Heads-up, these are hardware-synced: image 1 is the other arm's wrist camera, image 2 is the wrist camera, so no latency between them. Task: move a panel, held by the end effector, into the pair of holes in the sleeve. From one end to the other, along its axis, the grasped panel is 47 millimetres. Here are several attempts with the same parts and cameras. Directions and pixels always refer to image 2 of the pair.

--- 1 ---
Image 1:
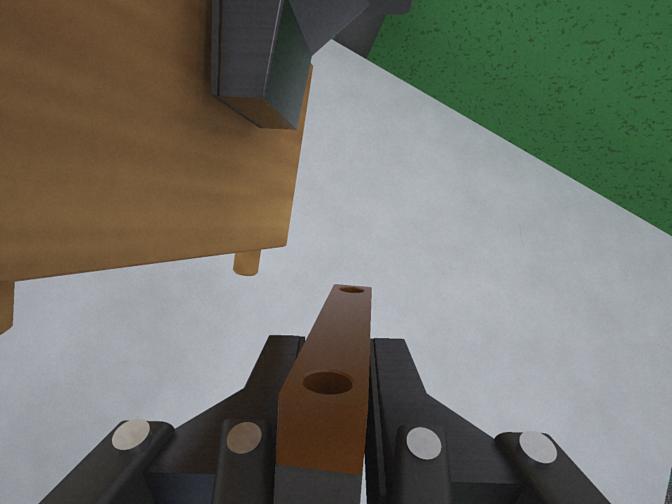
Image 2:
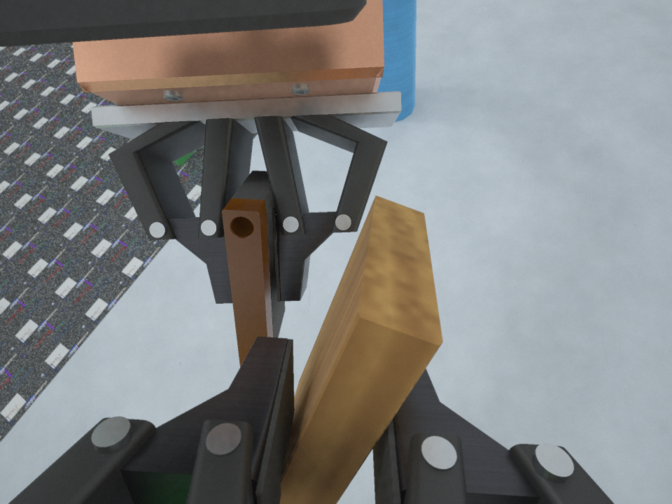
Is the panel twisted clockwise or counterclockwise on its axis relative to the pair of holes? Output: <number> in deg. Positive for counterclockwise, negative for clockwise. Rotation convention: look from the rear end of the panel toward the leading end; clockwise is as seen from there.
-16
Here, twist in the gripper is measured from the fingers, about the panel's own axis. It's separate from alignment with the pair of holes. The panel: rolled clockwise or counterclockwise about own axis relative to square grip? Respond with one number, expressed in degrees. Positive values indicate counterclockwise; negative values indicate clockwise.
-16
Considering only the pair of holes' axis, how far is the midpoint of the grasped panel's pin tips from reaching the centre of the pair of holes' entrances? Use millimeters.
4.2 mm

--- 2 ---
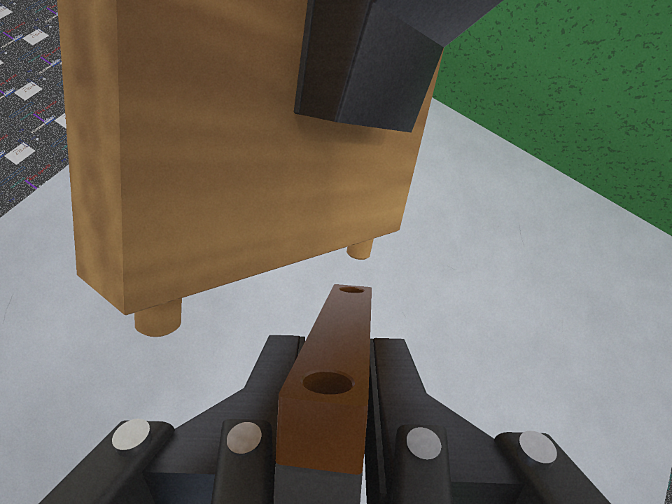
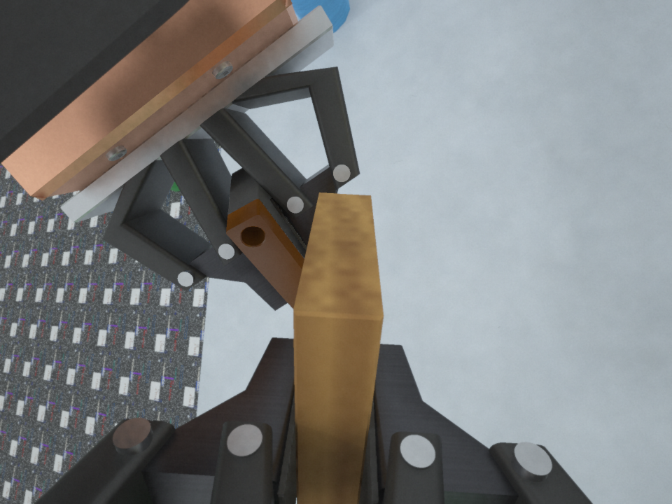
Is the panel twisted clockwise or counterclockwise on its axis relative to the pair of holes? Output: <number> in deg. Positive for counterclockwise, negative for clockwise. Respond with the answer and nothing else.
-29
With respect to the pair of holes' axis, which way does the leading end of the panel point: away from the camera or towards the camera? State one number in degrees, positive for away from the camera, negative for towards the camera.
+9
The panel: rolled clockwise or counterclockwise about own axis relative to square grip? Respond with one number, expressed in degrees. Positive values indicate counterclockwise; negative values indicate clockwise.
0
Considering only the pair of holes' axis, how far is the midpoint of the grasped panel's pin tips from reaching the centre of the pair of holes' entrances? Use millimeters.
5.8 mm

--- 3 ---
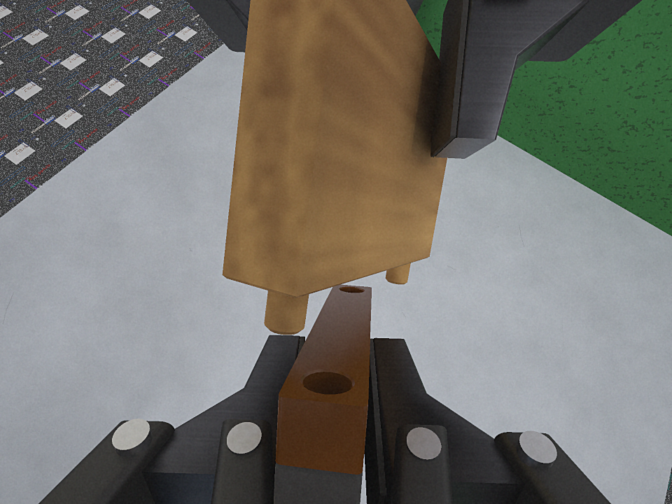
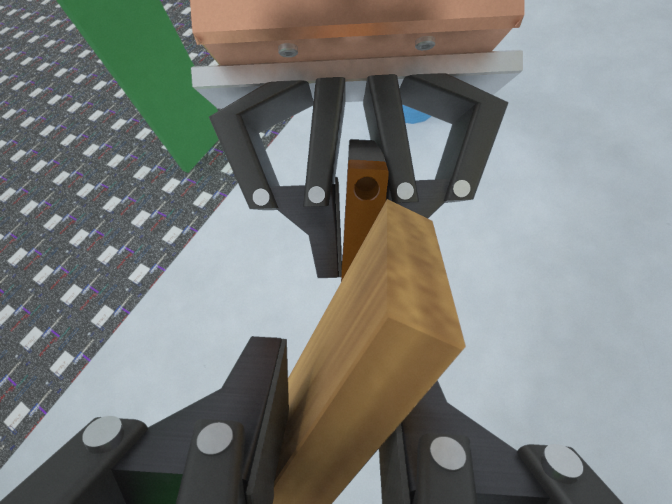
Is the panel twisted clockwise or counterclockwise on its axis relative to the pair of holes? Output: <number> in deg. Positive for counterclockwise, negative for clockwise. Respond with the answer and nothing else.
-22
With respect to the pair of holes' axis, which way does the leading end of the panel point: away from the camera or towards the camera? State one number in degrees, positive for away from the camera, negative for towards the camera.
+1
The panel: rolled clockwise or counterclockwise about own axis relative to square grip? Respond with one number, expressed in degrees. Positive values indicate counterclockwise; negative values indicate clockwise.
-22
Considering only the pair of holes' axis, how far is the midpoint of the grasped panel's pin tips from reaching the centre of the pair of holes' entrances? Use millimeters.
2.6 mm

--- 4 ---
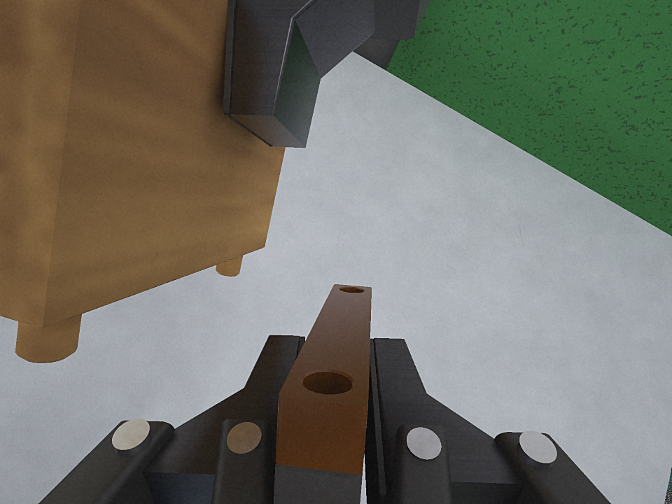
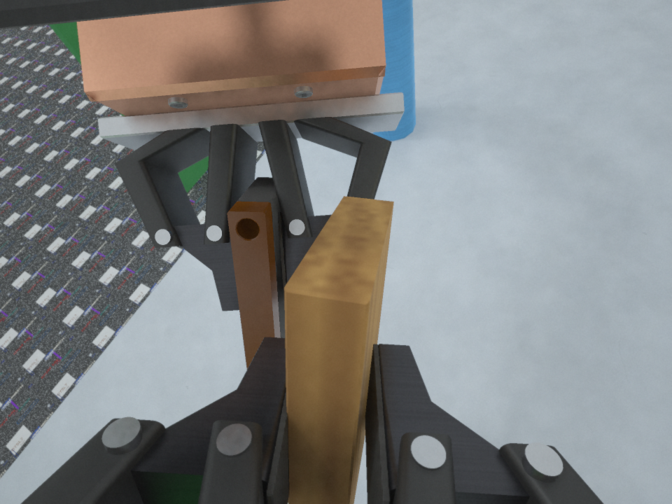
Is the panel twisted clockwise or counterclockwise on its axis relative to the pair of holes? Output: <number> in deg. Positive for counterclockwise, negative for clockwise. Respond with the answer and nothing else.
-2
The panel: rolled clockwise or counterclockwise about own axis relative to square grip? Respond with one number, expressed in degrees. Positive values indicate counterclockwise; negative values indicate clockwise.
0
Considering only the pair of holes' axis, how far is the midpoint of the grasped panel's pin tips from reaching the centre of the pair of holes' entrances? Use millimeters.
2.2 mm

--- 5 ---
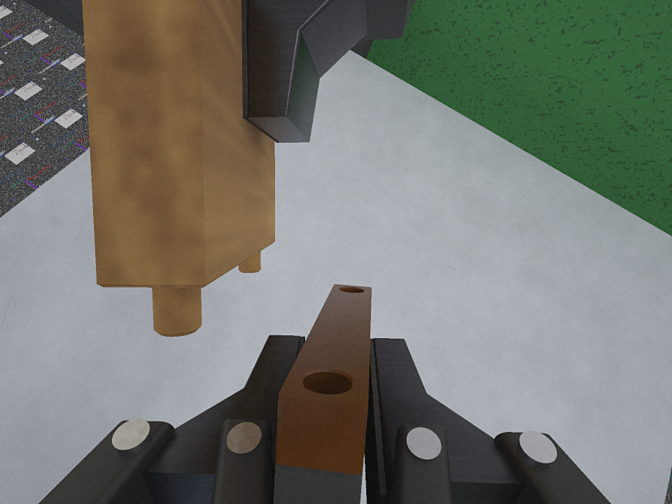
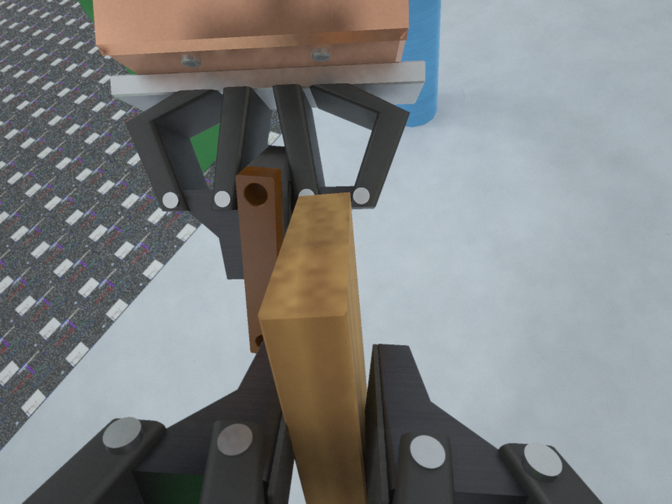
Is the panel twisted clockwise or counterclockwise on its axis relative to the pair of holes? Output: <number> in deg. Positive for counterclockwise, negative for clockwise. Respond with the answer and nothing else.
+8
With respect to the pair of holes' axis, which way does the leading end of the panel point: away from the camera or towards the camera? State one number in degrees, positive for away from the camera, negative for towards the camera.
-1
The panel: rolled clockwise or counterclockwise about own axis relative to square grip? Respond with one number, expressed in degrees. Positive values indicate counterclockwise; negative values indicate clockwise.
+8
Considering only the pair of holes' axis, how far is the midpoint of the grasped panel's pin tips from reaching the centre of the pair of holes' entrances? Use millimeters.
3.0 mm
